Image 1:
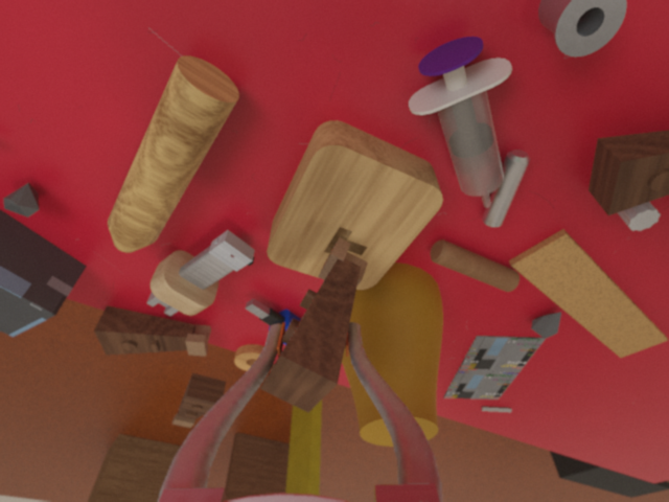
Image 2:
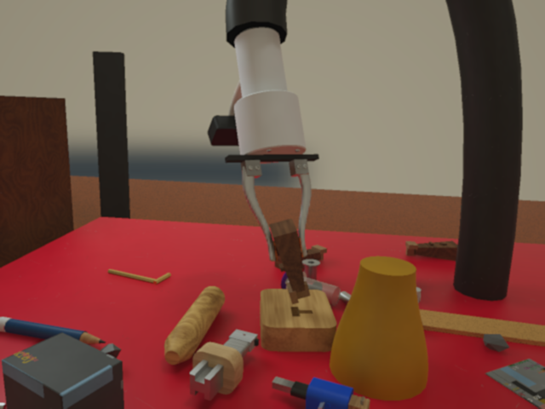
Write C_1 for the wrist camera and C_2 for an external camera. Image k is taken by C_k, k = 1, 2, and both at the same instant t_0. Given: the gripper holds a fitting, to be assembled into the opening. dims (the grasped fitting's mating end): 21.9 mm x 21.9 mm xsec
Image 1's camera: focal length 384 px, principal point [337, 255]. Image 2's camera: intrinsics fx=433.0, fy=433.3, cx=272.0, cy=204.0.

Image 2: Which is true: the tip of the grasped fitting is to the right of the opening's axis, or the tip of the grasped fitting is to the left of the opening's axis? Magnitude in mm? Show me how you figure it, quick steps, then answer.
Tip at [300, 296], opening at [302, 311]
Gap along the axis ≈ 15.2 mm
Pushed straight in, it lands at [299, 309]
Its miss has a component of 2.5 px left
Scale that way ≈ 0.91 px/mm
Offset = 2.5 / 0.91 = 2.7 mm
Answer: left, 2.7 mm

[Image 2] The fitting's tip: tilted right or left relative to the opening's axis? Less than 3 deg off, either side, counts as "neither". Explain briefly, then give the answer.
Tip at [300, 296]
50 mm back along its center line: [290, 257]
If it were straight, that would be at [302, 253]
The difference has a component of 12.3 px left
At about 0.94 px/mm, that's 12.3 / 0.94 = 13.1 mm
Its back end leans asin(13.1 / 50) = 15° that way, so its tip points right
Answer: right

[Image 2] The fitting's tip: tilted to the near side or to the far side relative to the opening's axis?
far side

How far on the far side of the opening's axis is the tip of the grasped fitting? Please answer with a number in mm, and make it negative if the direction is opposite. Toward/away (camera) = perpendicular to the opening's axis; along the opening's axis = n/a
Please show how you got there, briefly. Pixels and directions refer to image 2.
Image 2: tip at [300, 296], opening at [302, 311]
Image 1: tip at [349, 257], opening at [348, 245]
Let g be the gap along the axis, d the offset away from image 2's camera, and s the offset to the right in image 2
s ≈ -2.8 mm
In image 2 it looks 15.6 mm out along the axis: 0.9 g + 0.44 d = 15.6
In image 1 it looks 6.8 mm out along the axis: 0.69 g - 0.59 d + 0.43 s = 6.8
Solving: g = 15.2 mm, d = 4.3 mm
Answer: 4.3
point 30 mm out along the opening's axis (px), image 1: [349, 282]
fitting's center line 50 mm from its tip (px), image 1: [321, 323]
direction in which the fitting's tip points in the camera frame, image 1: [0.29, -0.65, 0.70]
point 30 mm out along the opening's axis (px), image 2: [303, 286]
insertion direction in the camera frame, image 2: [-0.04, 0.97, 0.22]
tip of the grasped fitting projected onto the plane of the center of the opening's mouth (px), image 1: [348, 239]
